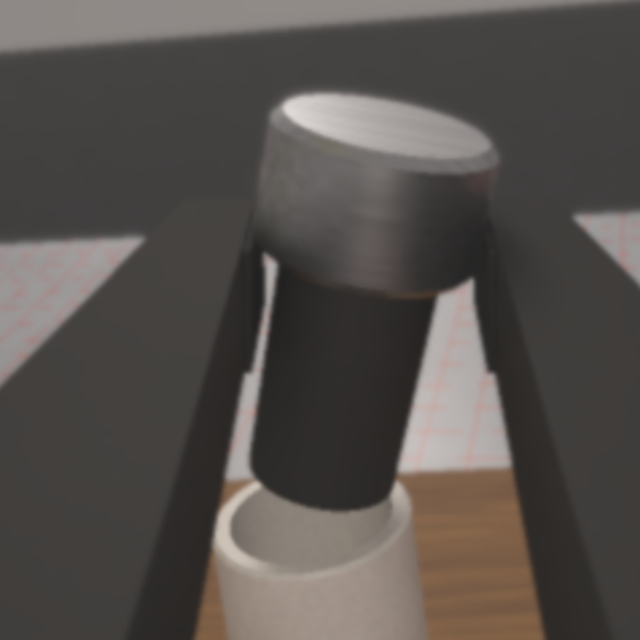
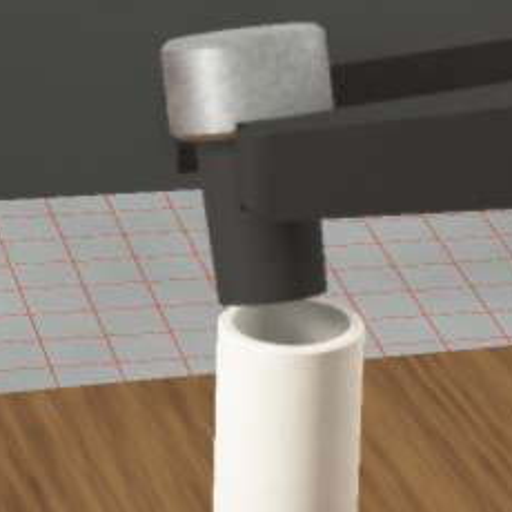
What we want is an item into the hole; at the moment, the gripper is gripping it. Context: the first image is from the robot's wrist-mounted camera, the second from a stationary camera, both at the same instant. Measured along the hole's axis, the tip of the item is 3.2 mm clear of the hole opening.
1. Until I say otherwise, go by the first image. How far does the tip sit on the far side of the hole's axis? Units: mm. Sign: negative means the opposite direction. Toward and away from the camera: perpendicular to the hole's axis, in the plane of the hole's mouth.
+2
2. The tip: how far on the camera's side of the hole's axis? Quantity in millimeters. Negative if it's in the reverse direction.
-2
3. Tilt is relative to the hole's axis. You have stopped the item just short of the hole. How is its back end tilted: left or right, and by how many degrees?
Right, 17°
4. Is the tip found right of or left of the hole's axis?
Right
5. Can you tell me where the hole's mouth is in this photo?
(310, 514)
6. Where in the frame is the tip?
(321, 470)
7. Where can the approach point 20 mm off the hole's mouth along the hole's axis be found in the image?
(281, 315)
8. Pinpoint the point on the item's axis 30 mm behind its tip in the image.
(378, 168)
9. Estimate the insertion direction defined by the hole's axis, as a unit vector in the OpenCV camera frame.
[0.12, 0.97, 0.20]
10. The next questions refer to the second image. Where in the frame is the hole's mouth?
(291, 321)
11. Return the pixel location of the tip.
(273, 296)
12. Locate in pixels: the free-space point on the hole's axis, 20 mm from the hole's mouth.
(295, 176)
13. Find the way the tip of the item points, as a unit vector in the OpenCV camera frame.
[0.12, 0.99, 0.04]
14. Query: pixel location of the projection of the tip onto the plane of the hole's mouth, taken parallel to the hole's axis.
(272, 320)
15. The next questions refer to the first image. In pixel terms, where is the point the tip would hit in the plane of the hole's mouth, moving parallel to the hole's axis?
(325, 500)
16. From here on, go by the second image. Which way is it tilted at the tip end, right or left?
right
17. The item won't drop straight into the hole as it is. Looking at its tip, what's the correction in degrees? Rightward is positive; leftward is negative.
-8°
